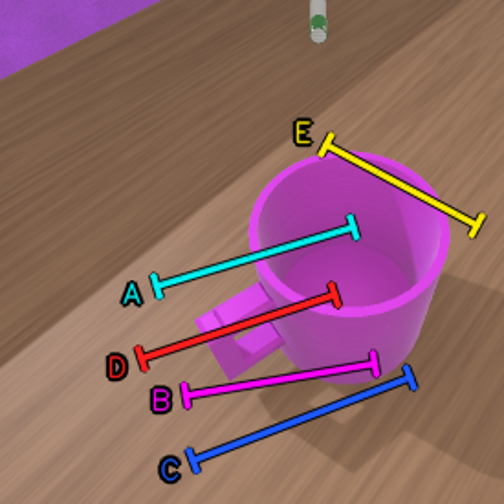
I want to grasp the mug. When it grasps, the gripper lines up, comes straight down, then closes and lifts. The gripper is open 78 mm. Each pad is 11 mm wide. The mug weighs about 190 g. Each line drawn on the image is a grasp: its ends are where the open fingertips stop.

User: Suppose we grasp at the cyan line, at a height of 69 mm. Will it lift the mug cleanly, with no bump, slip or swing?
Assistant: Yes.
